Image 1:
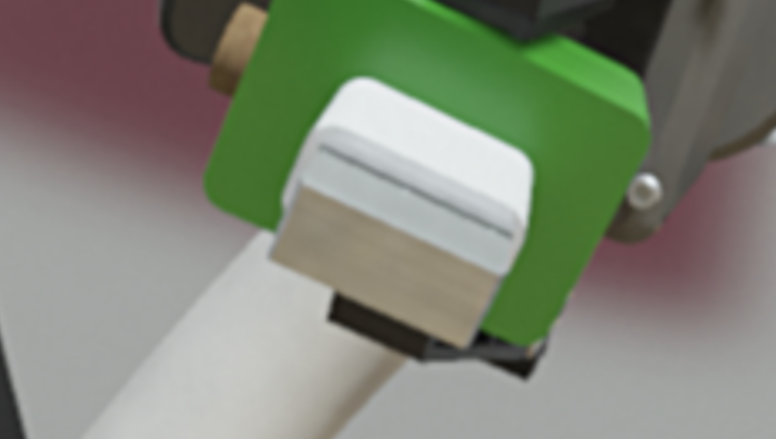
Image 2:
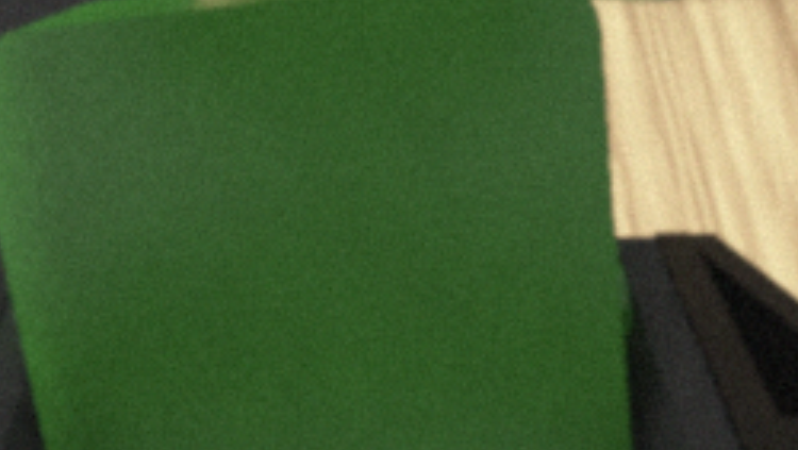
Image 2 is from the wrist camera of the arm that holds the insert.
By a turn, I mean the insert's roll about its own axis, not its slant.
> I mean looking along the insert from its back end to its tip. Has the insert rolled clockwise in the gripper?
No
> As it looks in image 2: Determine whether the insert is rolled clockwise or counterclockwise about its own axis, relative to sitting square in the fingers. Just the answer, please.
Counterclockwise
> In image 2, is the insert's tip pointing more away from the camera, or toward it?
Away
